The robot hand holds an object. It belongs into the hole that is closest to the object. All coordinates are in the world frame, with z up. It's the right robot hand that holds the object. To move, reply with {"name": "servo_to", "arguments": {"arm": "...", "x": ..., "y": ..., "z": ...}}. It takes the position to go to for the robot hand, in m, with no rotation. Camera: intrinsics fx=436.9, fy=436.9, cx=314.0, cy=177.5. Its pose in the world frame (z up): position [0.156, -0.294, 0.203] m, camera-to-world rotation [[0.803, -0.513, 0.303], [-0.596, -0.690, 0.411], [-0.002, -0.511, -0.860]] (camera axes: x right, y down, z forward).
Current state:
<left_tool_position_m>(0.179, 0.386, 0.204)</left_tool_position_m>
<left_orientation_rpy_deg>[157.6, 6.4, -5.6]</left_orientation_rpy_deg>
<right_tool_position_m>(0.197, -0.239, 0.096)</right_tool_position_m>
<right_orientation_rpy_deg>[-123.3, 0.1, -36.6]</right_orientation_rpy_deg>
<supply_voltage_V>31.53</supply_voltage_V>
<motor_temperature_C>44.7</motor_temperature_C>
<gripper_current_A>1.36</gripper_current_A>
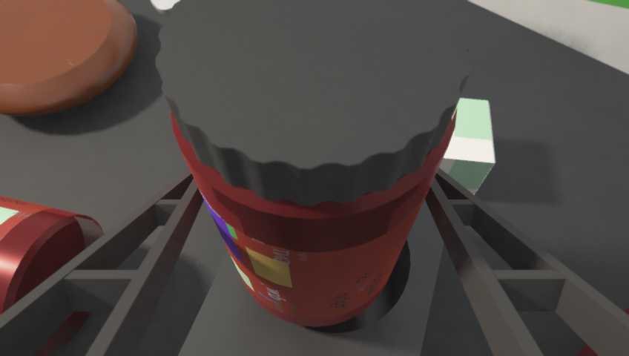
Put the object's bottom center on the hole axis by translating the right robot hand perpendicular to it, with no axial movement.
{"name": "servo_to", "arguments": {"arm": "right", "x": 0.203, "y": -0.243, "z": 0.096}}

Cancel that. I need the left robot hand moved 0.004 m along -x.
{"name": "servo_to", "arguments": {"arm": "left", "x": 0.175, "y": 0.386, "z": 0.204}}
